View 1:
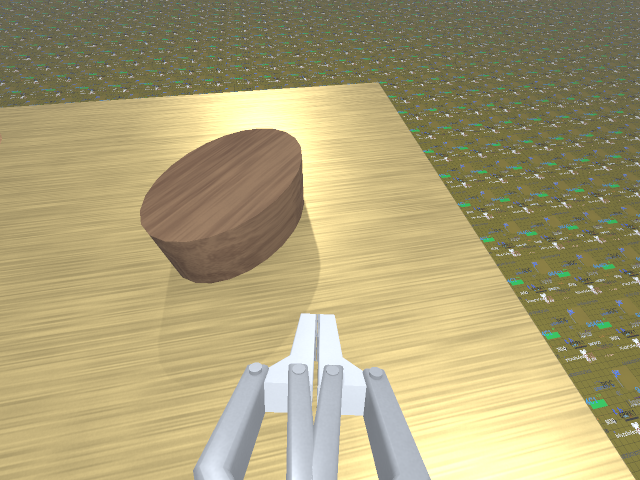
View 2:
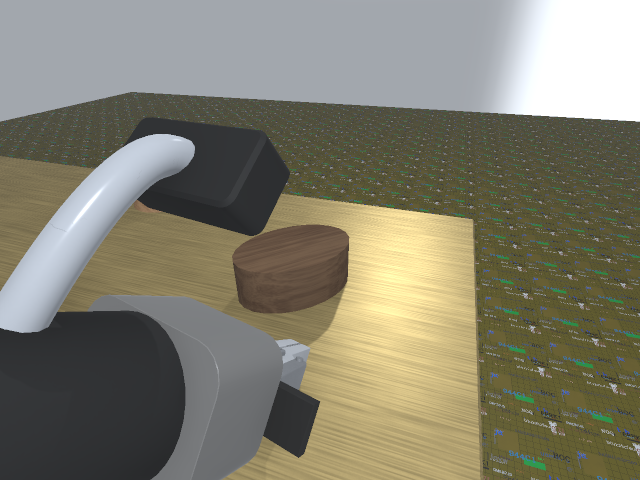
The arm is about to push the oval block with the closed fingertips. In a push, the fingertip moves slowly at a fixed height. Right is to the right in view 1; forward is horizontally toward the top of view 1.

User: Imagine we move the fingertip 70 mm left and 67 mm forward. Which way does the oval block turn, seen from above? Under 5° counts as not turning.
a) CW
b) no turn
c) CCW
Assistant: a

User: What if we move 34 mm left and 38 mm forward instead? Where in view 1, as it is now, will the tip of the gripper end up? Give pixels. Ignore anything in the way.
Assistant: (258, 259)

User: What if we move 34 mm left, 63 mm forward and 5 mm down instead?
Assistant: (265, 230)
